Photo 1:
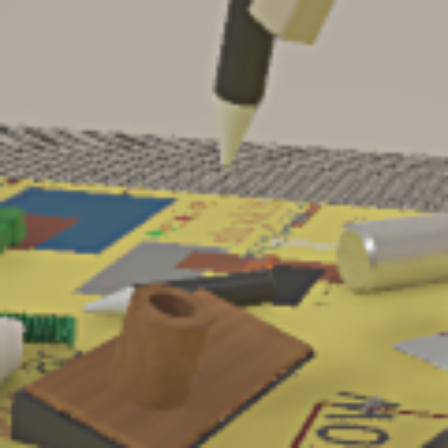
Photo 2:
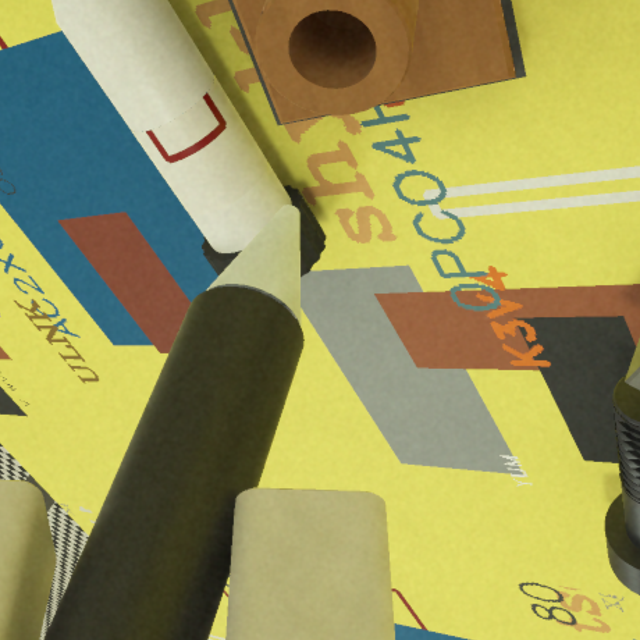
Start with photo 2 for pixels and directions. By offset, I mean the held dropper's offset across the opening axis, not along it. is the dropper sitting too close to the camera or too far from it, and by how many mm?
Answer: too close to the camera, 3.4 mm
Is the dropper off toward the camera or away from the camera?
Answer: toward the camera
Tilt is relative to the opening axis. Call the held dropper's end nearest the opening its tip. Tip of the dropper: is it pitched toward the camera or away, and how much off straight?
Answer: Toward, 4°
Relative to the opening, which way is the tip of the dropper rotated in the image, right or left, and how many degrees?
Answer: Right, 5 degrees
